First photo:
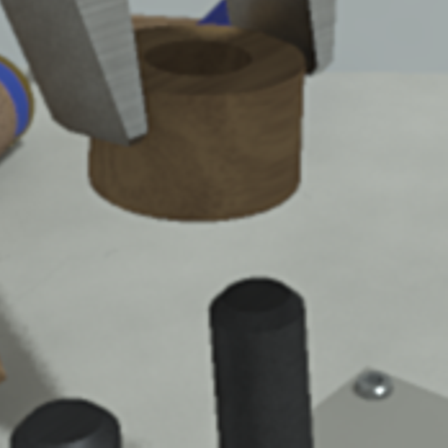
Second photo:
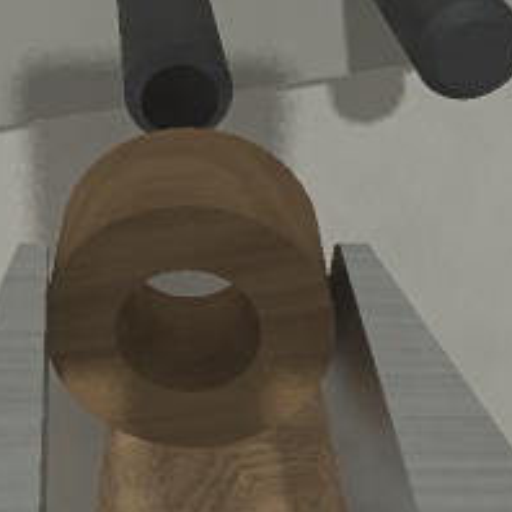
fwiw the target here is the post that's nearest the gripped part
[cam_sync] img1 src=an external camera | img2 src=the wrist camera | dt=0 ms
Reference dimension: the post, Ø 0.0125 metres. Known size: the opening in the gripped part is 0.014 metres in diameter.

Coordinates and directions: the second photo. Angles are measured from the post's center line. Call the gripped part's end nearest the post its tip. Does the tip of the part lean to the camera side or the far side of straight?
It leans to the far side, by 3°.
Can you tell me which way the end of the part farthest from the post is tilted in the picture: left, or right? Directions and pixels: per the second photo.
Left
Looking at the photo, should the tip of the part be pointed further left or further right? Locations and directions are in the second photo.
It should be pointed further left.
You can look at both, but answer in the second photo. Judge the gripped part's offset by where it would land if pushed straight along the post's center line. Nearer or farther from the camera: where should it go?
nearer
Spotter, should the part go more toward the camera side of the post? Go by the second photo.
Yes
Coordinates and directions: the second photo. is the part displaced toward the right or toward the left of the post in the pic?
toward the left
